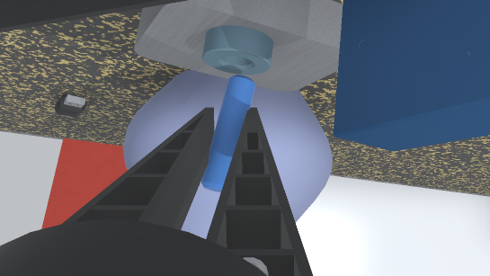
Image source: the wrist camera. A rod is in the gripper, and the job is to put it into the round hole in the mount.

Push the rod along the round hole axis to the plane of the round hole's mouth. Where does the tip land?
(244, 67)
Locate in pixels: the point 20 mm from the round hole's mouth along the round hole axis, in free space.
(229, 115)
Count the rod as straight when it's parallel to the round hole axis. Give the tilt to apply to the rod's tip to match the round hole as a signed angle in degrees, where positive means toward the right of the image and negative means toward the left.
-6°
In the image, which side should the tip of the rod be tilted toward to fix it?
Left
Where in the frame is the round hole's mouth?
(236, 63)
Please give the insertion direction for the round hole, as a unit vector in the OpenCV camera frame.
[0.10, -0.94, 0.31]
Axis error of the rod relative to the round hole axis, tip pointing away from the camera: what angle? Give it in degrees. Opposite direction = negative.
1
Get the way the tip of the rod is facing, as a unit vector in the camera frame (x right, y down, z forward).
[0.20, -0.92, 0.34]
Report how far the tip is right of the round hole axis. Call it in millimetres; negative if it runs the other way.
3
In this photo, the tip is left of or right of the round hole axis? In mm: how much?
Right, 3 mm
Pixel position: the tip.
(242, 78)
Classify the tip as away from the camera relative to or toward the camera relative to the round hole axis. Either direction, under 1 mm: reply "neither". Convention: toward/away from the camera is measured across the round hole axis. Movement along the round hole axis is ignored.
Away
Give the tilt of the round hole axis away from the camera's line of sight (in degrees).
70 degrees
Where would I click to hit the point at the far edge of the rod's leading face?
(242, 82)
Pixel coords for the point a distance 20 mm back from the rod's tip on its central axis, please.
(229, 129)
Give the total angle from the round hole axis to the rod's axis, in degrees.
6 degrees
